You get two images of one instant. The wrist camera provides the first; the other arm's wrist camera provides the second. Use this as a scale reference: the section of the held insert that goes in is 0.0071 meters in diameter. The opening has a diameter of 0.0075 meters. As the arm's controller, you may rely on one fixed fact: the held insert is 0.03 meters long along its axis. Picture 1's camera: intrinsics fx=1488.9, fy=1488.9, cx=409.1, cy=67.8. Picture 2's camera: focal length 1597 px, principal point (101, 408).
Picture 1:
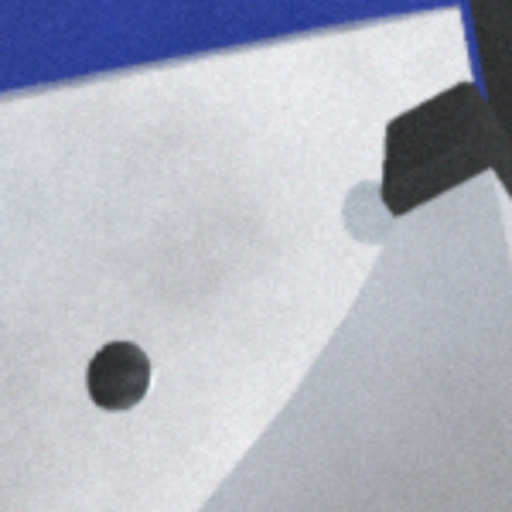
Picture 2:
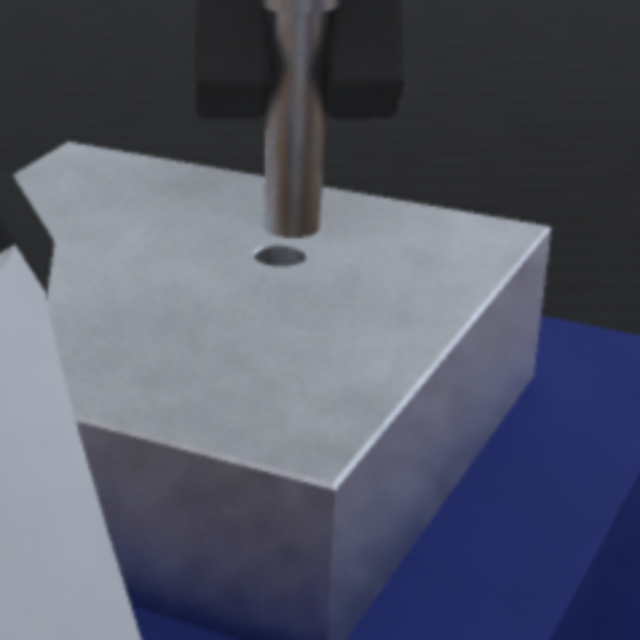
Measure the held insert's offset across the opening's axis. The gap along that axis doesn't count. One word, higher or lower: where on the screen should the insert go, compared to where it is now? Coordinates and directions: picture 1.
lower
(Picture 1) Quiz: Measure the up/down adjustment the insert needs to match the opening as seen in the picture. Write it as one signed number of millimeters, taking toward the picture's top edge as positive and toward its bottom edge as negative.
-20.5 mm
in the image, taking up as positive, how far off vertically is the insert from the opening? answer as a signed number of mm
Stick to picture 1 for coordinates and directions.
+20.5 mm
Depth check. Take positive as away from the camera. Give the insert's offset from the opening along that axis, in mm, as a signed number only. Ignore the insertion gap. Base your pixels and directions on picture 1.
+18.1
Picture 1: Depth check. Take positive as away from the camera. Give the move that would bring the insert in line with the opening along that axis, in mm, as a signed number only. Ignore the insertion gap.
-18.1
